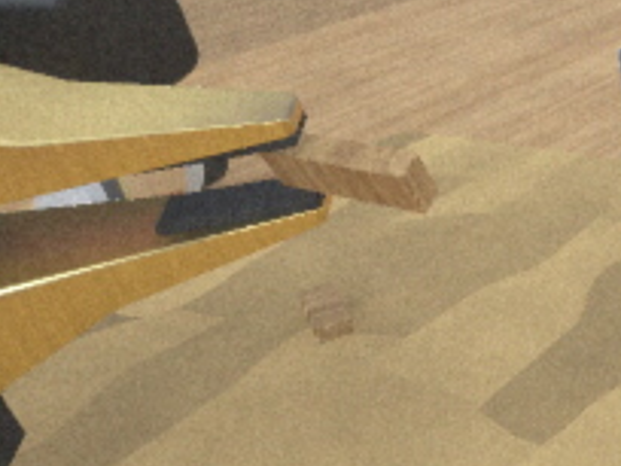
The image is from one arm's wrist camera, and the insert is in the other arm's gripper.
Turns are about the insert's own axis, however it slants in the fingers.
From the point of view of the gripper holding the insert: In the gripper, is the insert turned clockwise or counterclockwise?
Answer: Clockwise

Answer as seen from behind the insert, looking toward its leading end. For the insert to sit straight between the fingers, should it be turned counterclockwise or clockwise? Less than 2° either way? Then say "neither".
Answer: Counterclockwise
